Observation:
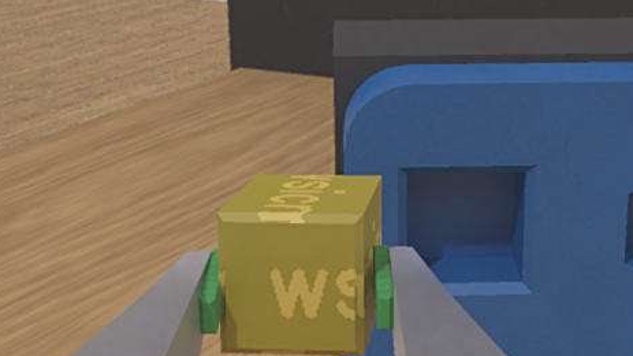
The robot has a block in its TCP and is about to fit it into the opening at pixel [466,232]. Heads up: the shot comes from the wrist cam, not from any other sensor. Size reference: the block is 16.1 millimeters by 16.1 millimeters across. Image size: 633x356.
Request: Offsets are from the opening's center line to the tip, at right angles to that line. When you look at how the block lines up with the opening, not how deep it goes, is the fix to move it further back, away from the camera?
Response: Yes
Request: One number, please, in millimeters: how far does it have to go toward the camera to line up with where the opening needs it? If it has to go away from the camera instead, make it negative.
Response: -15 mm
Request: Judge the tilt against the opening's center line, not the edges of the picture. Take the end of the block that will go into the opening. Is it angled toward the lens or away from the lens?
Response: Away from the lens
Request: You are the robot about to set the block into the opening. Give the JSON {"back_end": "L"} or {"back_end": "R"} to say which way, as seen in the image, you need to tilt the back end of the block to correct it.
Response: {"back_end": "R"}
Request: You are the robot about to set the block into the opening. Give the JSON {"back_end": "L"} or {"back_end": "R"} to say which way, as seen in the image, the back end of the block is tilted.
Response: {"back_end": "L"}
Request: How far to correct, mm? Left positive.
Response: -21 mm
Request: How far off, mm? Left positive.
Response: 21 mm
